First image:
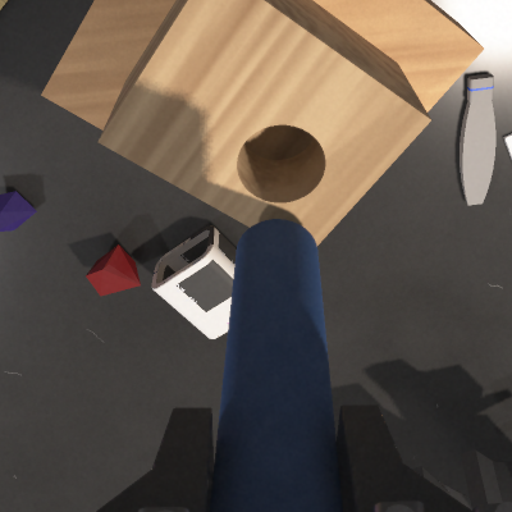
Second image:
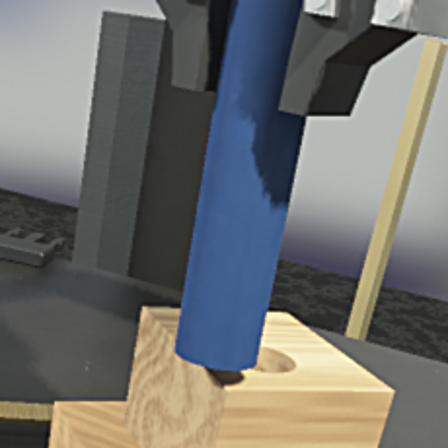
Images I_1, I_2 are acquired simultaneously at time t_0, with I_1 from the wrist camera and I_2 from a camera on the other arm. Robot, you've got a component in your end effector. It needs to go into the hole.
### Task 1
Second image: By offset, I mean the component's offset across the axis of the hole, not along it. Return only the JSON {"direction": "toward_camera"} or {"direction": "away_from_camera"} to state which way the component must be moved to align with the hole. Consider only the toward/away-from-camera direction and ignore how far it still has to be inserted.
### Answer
{"direction": "away_from_camera"}

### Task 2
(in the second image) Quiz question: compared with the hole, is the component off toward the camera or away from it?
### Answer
Toward it

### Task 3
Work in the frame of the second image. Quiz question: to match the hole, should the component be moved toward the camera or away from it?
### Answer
Away from it

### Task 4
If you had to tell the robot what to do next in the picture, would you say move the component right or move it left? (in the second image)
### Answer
I'd say move it right.

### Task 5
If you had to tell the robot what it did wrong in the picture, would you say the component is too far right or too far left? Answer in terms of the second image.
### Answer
I'd say it's too far left.

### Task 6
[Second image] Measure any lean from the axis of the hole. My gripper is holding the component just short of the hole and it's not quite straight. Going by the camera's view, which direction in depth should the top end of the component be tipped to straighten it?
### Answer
Toward the camera
